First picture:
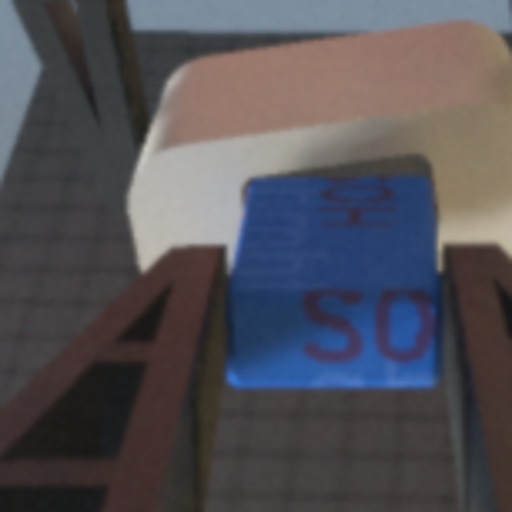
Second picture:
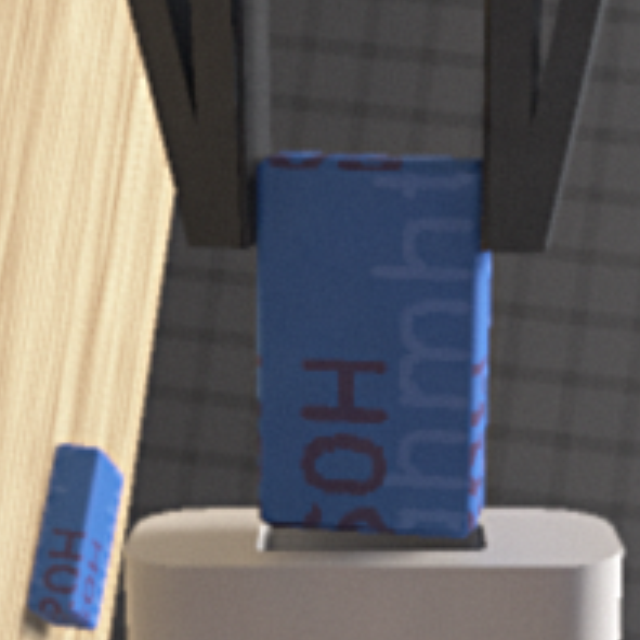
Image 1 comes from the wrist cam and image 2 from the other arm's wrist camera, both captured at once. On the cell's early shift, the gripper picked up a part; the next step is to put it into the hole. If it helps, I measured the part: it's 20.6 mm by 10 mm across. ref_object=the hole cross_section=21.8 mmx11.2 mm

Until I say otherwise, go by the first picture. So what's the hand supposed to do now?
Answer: Twist the part 8° counterclockwise, as seen from its back end. Then push it straight in.
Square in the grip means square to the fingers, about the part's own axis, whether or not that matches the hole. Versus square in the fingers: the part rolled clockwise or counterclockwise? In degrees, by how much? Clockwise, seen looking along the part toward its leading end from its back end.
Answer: 0°
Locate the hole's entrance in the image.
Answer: (341, 211)
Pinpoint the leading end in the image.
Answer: (341, 215)
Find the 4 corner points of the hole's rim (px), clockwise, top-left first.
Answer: (237, 179), (429, 151), (443, 243), (254, 270)
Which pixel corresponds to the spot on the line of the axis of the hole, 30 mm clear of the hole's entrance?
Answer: (339, 319)
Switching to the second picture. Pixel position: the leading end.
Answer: (371, 521)
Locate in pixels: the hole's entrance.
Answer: (372, 536)
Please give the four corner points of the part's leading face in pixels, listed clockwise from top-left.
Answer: (284, 506), (473, 516), (464, 538), (266, 527)
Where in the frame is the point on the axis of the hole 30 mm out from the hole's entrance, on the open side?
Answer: (371, 215)
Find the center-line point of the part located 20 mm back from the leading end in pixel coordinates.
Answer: (374, 311)
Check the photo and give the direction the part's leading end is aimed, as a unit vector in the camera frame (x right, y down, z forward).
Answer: [-0.02, 0.96, 0.29]
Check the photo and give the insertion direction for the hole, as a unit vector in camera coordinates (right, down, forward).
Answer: [0.00, 0.96, 0.29]
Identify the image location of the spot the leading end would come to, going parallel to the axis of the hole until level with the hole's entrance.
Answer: (371, 536)
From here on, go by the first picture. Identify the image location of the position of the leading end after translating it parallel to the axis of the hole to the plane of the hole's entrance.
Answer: (341, 211)
